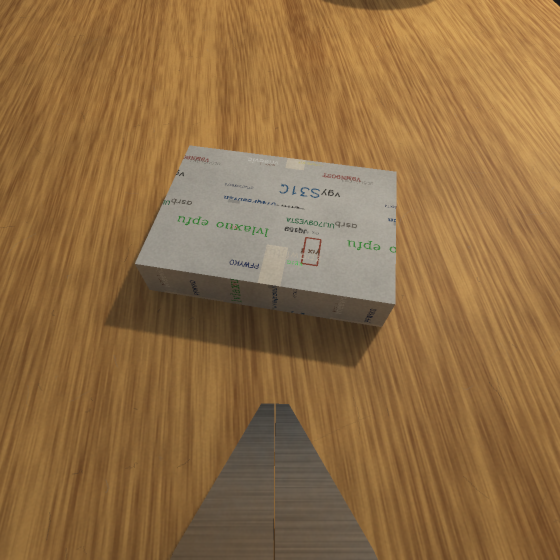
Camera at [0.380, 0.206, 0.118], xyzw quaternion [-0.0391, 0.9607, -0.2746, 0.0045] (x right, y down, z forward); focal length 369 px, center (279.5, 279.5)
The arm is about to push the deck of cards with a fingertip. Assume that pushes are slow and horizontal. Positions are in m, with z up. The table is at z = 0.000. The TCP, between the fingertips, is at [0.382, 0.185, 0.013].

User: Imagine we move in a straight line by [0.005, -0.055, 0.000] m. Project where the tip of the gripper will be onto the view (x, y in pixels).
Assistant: [275, 252]

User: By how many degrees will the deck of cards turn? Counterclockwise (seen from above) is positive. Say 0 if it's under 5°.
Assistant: 0
